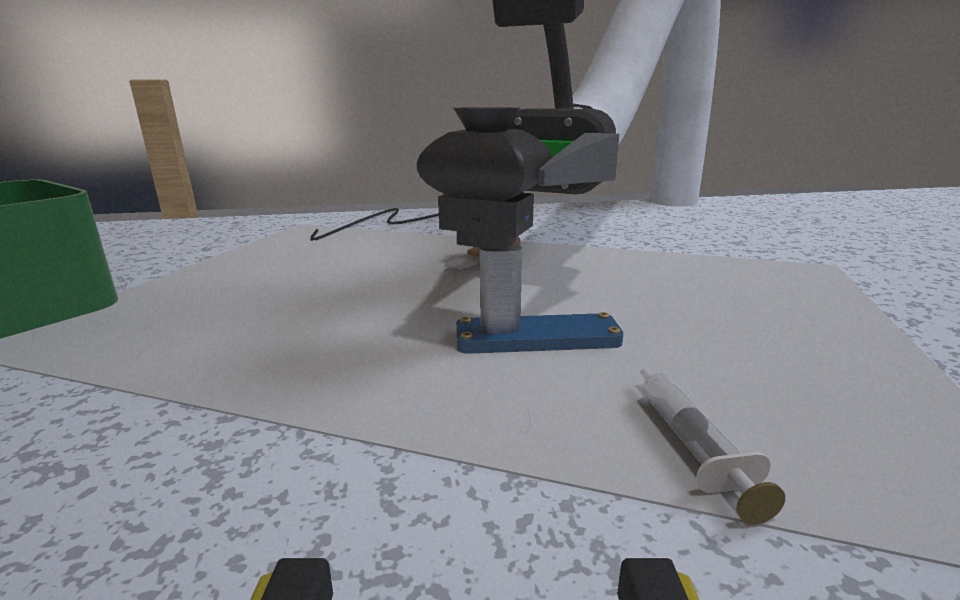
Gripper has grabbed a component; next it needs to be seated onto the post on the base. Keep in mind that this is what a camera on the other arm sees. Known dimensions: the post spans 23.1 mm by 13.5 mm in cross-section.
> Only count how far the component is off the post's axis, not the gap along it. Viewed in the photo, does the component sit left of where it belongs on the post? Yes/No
Yes
